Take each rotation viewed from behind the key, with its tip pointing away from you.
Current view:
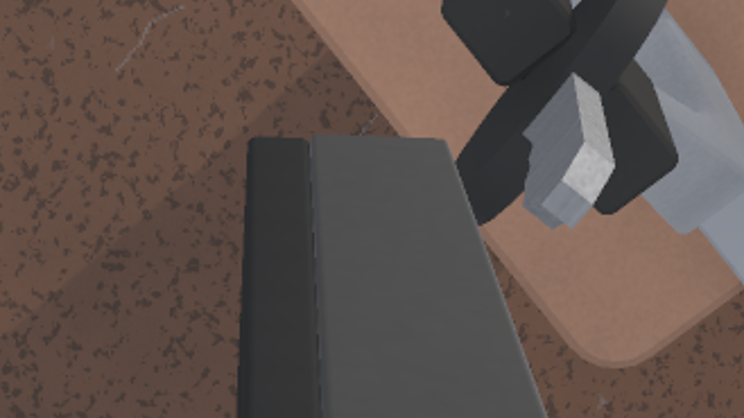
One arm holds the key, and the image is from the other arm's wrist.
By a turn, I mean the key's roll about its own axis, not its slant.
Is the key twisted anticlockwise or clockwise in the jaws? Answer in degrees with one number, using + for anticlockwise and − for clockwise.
-13

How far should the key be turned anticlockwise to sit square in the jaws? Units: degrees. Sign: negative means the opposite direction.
13
